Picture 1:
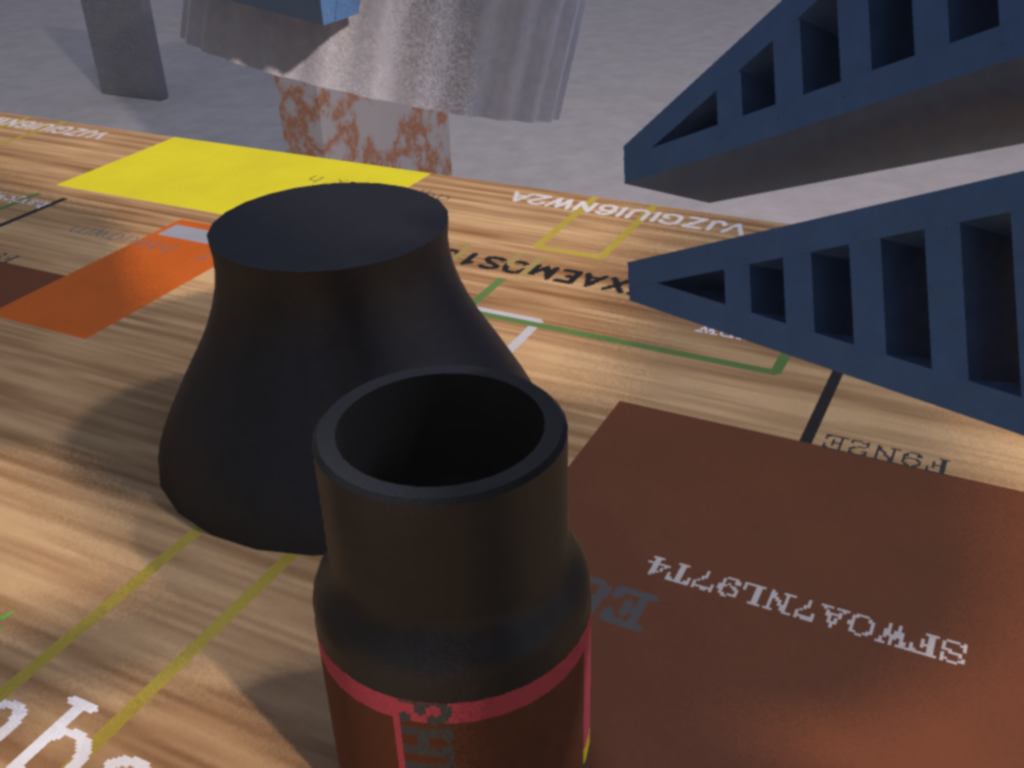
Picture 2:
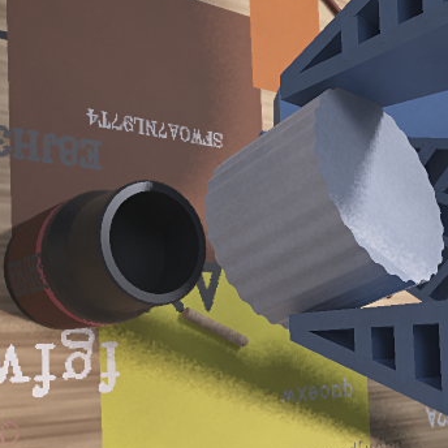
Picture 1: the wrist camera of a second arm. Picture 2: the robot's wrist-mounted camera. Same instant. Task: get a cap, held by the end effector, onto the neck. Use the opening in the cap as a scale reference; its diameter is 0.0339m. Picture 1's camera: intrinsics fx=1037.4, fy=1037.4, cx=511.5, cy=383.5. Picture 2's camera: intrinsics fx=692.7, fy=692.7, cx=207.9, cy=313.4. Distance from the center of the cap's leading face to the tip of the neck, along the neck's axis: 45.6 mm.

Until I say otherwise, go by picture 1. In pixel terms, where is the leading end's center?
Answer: (376, 74)
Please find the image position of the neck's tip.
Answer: (440, 425)
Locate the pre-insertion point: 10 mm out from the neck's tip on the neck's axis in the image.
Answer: (434, 356)
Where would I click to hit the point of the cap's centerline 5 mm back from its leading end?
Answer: (385, 23)
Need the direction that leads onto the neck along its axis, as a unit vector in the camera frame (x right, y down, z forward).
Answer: [0.03, 0.86, 0.50]
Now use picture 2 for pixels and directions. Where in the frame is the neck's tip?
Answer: (156, 242)
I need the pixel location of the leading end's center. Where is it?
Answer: (274, 241)
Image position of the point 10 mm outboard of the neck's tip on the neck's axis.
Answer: (177, 236)
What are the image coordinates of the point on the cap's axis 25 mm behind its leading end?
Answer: (376, 186)
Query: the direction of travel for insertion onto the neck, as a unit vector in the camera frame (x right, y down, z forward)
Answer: [-0.58, 0.07, 0.81]
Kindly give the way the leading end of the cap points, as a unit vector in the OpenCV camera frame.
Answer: [-0.66, 0.32, 0.68]
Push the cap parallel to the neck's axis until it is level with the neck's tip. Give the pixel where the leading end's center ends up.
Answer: (157, 269)
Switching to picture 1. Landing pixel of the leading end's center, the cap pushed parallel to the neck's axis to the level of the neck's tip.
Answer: (412, 453)
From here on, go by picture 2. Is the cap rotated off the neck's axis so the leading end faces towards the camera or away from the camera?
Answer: Towards
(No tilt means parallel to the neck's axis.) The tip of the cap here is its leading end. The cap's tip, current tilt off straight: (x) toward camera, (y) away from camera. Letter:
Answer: x
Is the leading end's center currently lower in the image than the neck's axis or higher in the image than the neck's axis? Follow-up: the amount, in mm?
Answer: Lower, 7 mm
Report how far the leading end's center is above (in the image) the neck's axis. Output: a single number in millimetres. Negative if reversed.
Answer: -7
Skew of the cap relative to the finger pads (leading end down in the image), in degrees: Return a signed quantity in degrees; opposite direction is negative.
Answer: 15
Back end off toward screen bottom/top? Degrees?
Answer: Toward screen top, 12°
